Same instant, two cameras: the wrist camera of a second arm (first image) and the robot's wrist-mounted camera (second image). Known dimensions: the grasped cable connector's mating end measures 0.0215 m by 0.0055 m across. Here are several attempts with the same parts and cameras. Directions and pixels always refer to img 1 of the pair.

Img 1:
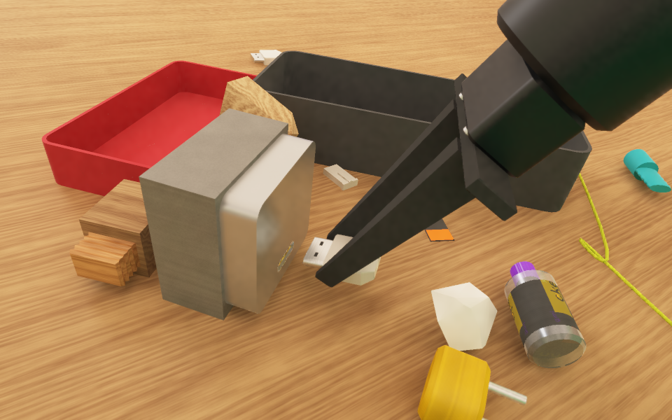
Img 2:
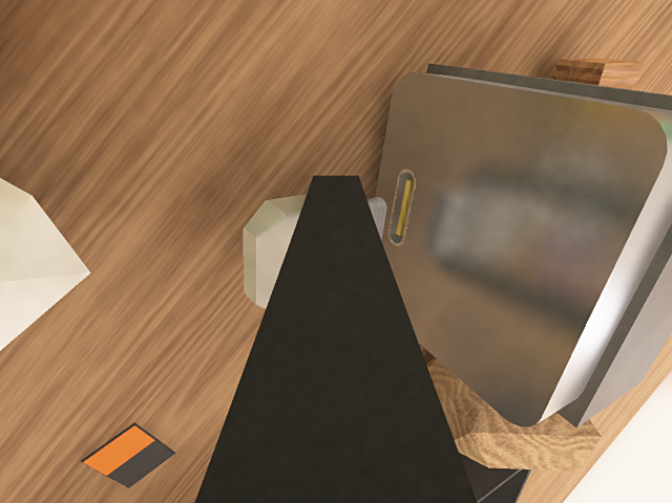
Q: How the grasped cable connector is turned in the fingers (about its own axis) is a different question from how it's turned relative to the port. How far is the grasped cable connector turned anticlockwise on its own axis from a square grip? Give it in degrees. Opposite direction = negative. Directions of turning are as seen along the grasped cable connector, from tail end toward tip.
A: -1
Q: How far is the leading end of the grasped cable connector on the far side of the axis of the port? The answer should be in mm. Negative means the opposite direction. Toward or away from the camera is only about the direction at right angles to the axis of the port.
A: 0.5
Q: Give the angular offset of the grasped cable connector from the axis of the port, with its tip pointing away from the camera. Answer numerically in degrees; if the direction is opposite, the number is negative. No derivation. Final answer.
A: 3
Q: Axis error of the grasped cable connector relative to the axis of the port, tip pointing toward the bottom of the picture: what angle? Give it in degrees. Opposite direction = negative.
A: 5

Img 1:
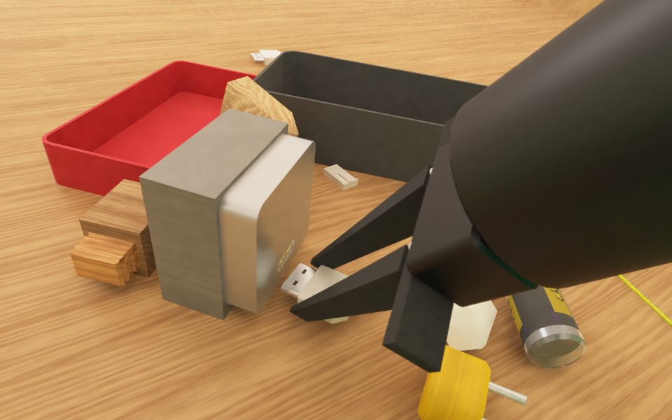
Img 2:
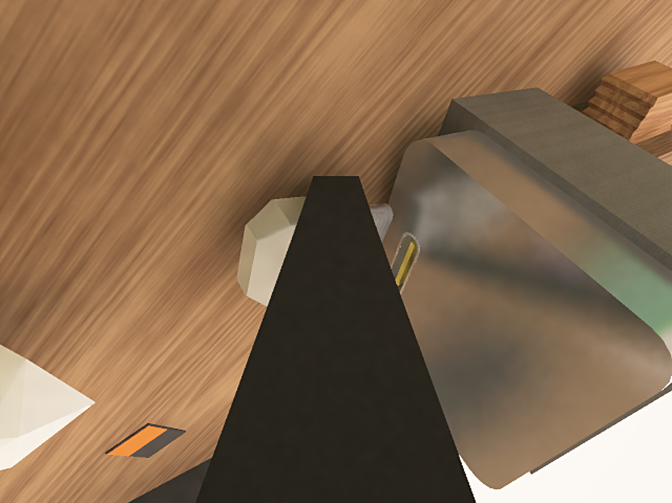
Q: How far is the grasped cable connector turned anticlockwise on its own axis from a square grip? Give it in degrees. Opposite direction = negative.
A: -16
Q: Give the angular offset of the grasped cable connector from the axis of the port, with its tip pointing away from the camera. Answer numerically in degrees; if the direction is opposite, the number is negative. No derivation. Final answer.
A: 6
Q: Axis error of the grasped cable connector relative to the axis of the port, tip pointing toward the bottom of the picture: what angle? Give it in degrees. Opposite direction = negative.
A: -6

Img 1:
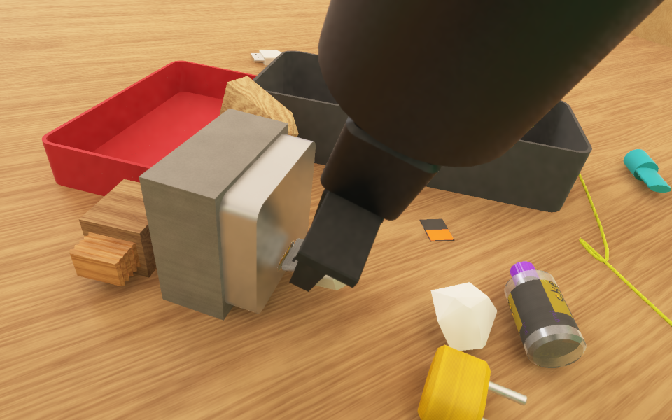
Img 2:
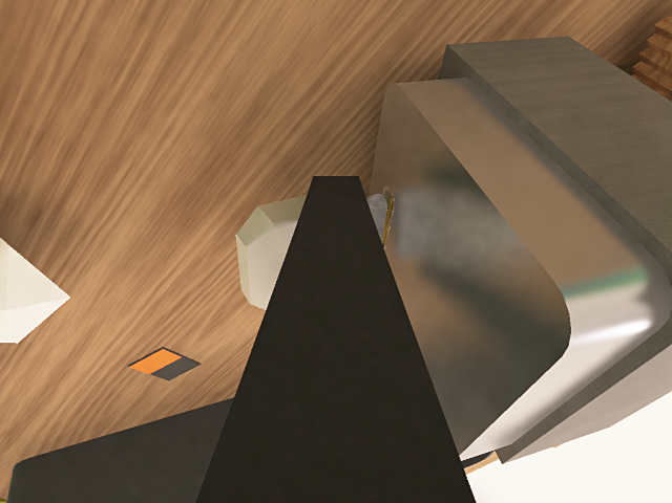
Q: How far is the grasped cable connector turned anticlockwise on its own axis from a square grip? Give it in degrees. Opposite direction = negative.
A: -7
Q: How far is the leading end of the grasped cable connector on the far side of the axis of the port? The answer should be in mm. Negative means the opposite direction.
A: -1.7
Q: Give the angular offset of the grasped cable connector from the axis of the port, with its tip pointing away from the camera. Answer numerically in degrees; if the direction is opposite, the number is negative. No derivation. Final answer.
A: 14
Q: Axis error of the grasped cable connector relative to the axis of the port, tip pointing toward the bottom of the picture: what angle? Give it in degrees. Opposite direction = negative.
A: 5

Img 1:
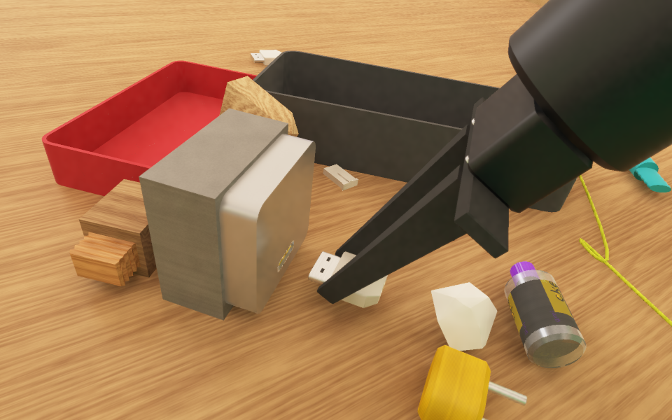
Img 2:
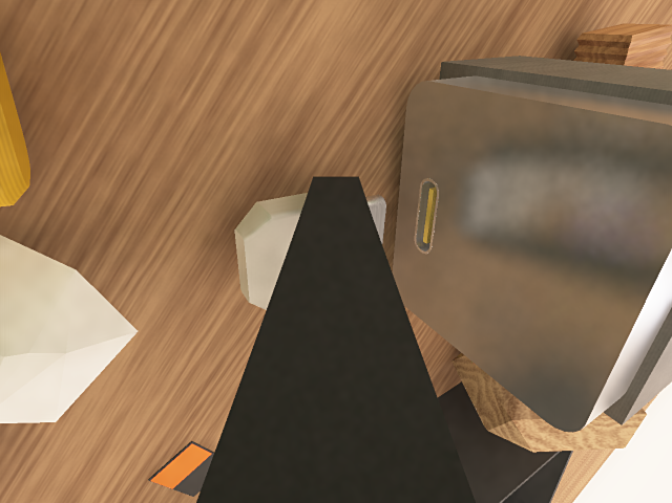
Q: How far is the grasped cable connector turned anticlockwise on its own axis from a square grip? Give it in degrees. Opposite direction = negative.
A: 0
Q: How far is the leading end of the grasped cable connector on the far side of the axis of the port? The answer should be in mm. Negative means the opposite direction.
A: 0.2
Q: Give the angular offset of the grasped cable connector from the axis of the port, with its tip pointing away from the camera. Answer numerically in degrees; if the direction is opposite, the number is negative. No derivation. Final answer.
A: 1
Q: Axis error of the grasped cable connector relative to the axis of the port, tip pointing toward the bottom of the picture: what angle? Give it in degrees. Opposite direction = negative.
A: -2

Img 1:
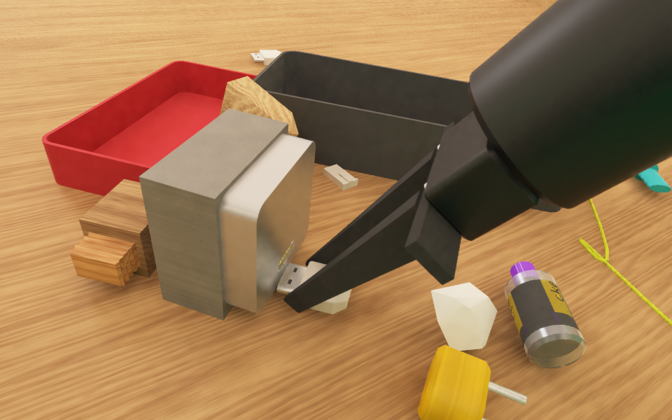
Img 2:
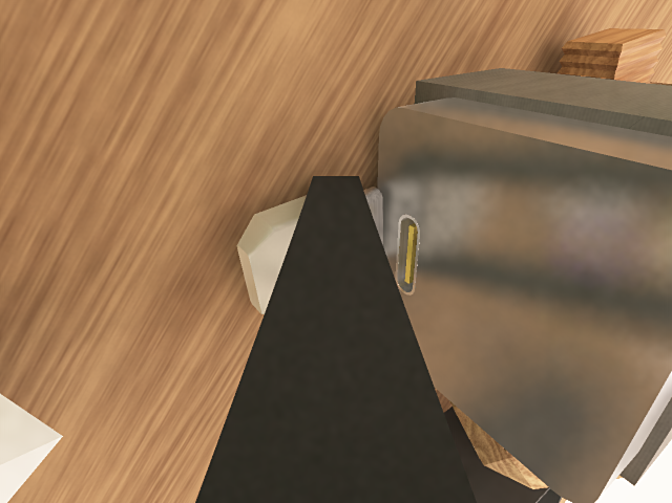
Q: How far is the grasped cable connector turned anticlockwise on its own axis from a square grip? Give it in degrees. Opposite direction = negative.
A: 0
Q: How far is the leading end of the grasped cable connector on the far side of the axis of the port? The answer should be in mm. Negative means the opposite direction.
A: 4.7
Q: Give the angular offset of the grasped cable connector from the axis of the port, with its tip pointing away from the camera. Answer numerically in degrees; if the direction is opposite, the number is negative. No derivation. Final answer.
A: -2
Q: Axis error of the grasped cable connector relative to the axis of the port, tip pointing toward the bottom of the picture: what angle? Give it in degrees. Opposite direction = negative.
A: 4

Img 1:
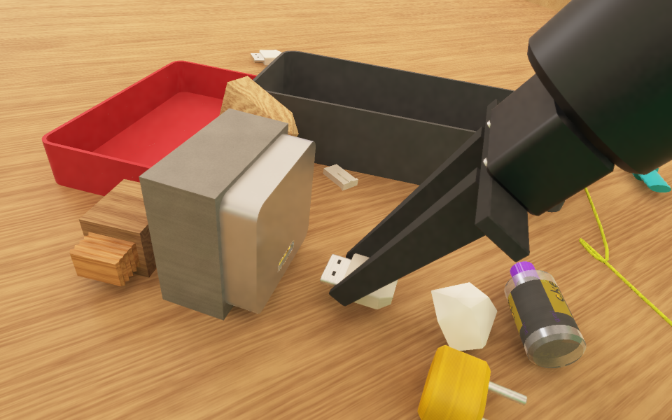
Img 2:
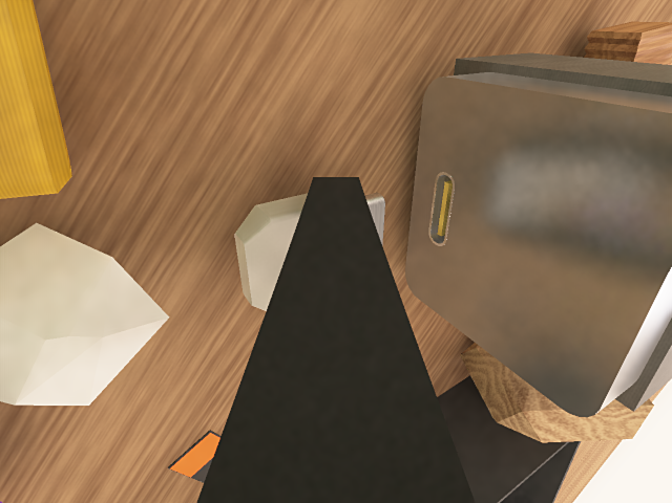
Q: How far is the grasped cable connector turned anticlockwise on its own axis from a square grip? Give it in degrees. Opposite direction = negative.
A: 0
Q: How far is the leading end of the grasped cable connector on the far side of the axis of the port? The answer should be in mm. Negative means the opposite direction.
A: 0.0
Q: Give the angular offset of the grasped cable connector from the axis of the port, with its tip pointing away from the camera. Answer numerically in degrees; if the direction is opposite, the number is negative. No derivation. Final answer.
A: 0
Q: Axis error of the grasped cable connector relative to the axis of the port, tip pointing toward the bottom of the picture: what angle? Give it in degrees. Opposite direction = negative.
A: 0
